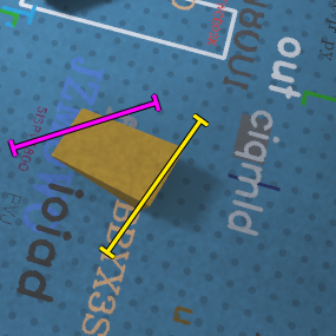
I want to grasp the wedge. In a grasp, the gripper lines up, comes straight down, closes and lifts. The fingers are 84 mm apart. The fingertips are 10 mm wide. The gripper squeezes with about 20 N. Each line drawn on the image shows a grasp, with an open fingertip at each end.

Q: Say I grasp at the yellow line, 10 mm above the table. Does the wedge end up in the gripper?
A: Yes.
